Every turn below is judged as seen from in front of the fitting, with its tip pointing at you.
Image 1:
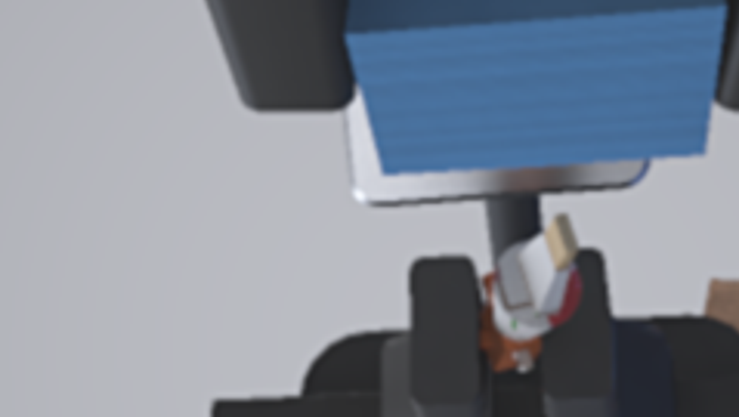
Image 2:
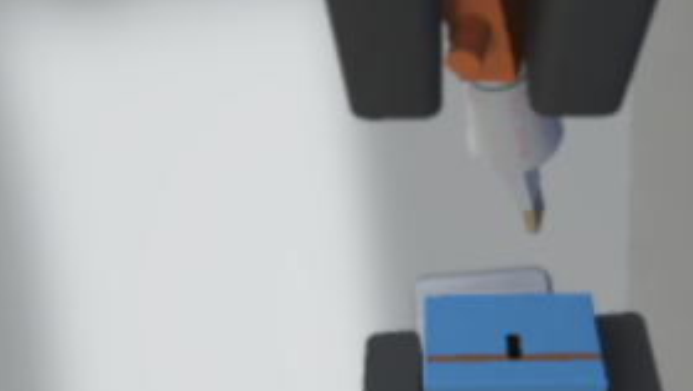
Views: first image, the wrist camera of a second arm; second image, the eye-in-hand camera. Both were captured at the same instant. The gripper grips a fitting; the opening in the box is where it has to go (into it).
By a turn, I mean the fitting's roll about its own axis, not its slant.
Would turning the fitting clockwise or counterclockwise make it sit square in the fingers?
Clockwise
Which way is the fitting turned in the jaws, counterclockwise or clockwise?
Counterclockwise
